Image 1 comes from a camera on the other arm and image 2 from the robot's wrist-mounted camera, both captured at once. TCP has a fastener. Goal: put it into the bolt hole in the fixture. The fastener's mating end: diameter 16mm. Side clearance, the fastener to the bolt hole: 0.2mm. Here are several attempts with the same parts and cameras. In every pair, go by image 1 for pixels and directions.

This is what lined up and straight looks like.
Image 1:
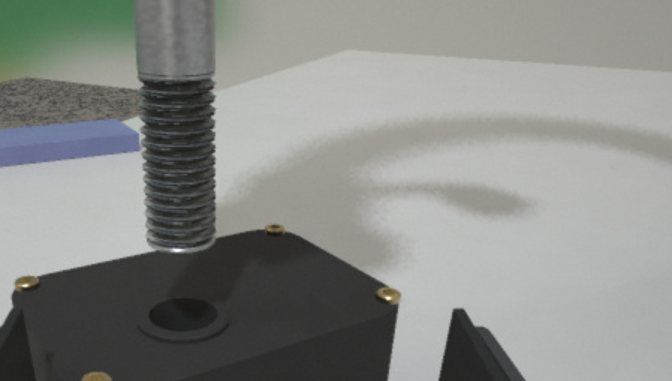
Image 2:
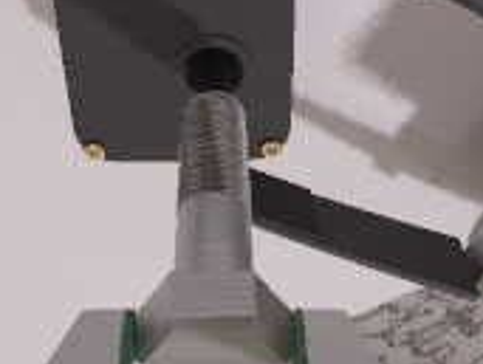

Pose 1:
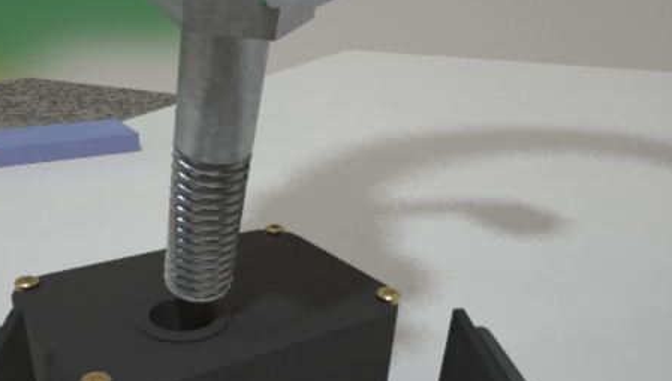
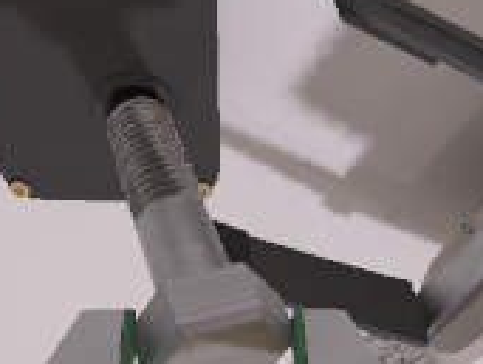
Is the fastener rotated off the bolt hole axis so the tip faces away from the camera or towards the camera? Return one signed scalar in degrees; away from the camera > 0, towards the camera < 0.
15
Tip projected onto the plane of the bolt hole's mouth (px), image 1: (198, 313)

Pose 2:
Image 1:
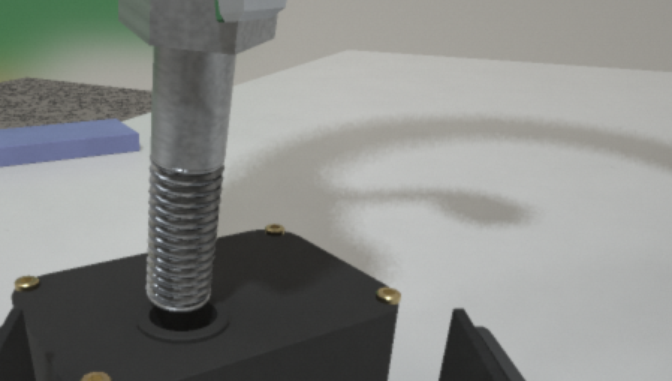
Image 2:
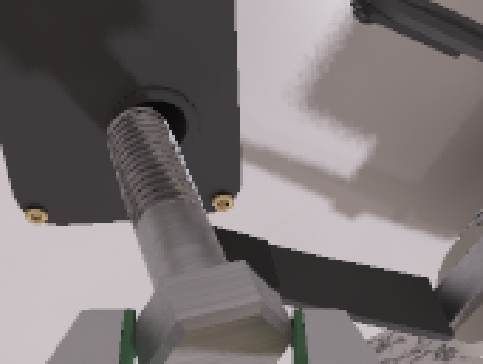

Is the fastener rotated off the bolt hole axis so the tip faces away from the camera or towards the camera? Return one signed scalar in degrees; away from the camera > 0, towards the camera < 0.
11
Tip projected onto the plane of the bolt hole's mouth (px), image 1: (178, 304)

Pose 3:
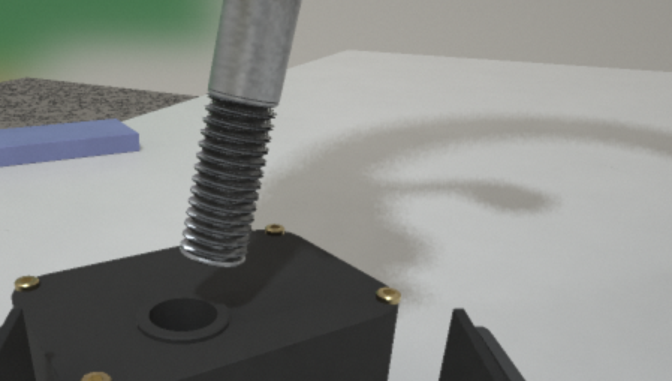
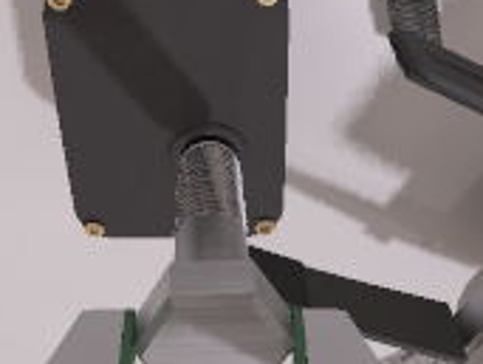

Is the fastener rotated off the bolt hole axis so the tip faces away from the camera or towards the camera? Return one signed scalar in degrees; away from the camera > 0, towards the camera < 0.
-4
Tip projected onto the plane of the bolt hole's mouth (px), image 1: (212, 307)
